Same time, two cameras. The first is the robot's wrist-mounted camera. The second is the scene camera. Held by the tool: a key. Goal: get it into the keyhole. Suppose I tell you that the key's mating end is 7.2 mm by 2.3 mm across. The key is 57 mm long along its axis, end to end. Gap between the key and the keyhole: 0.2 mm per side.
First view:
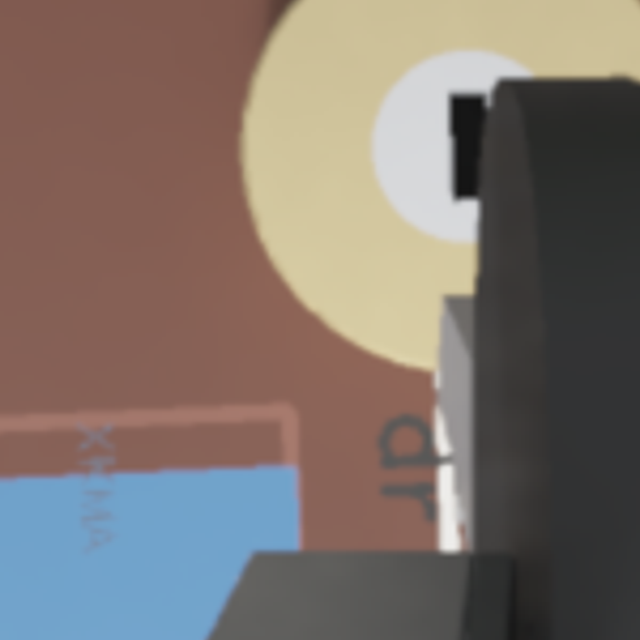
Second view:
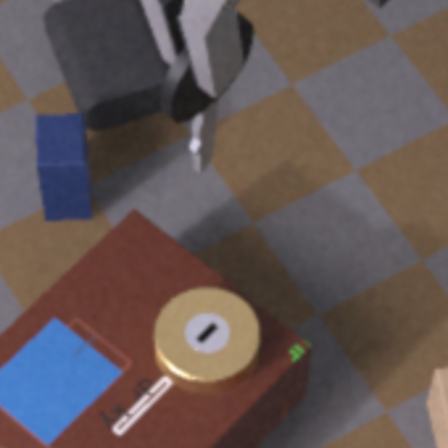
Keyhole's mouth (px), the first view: [468, 146]
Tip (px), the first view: [467, 377]
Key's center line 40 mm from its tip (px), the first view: [560, 600]
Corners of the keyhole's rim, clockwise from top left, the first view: [447, 92], [486, 90], [490, 200], [451, 201]
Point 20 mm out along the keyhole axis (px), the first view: [468, 170]
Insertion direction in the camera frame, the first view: [-0.05, -0.01, 1.00]
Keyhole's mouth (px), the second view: [207, 332]
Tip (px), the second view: [199, 168]
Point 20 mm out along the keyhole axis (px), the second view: [207, 299]
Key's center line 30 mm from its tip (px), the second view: [205, 100]
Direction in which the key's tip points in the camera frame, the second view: [-0.07, 0.37, 0.93]
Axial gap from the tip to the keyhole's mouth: 89.4 mm
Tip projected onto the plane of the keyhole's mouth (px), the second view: [201, 338]
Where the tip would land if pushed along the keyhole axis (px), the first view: [468, 181]

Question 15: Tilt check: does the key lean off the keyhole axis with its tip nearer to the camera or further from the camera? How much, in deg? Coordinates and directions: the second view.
Further, 2°

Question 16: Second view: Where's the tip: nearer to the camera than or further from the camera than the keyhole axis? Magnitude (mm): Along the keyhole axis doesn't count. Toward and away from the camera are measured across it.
Nearer, 1.7 mm

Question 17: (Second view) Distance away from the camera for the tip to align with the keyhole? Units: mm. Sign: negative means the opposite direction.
1.7

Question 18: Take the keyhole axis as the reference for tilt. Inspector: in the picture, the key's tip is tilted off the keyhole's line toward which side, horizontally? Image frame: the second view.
Left

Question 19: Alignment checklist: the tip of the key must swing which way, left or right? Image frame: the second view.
right

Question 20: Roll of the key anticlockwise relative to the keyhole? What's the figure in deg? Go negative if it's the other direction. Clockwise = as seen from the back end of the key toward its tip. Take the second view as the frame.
-2

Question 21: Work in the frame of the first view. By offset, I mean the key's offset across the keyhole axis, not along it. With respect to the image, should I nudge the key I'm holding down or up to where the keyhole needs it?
up

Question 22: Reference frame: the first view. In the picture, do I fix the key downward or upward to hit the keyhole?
Fix it upward in the picture.
